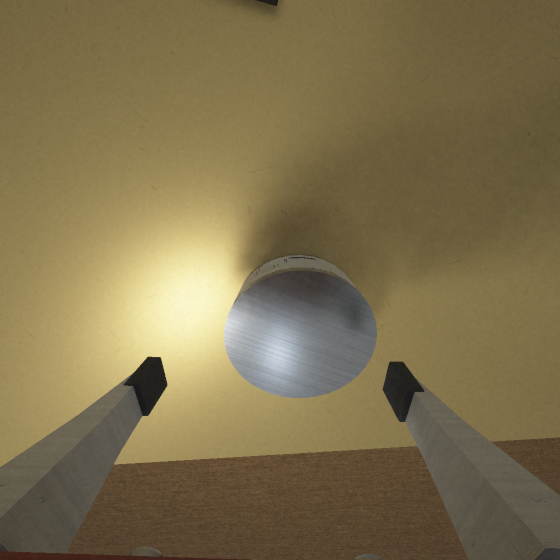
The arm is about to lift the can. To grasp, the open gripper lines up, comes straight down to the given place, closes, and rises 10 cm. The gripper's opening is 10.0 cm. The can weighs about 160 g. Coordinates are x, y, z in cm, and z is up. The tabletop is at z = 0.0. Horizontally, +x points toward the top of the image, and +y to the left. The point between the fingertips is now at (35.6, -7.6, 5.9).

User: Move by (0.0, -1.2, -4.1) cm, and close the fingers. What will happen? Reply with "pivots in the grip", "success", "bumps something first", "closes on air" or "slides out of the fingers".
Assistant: success
